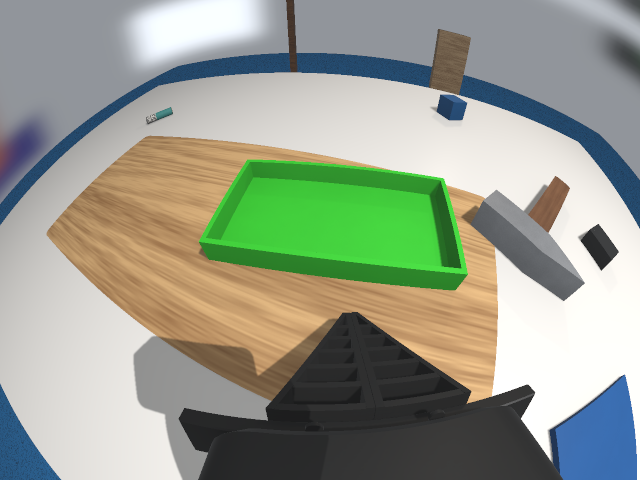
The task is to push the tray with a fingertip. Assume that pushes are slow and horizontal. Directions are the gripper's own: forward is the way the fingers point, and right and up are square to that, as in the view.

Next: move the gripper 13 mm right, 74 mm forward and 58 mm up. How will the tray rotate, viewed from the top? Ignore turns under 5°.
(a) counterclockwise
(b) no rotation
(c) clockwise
a

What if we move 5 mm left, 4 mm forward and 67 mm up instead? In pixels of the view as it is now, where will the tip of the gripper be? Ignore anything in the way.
[340, 197]

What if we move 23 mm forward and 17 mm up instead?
[346, 279]
